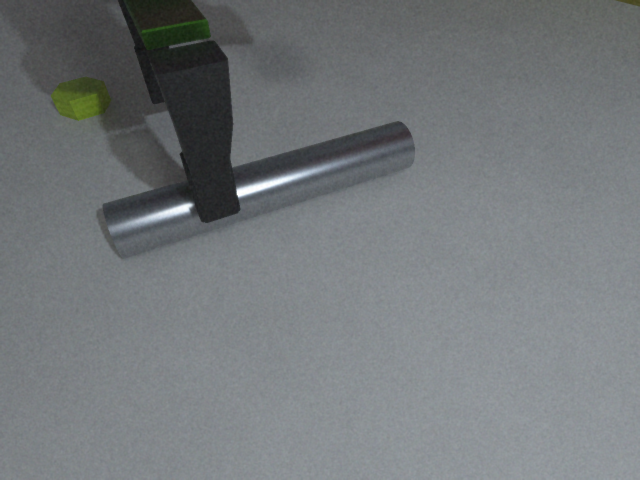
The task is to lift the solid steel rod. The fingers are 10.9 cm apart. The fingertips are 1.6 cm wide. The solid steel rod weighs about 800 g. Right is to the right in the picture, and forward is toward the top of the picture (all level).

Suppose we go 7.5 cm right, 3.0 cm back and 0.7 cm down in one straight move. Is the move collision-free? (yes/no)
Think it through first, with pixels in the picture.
Path of the gripper's tip: (188, 145) to (323, 189)
Height above the table: 2.5 cm to 1.8 cm
Nothing is in the way.
Answer: yes
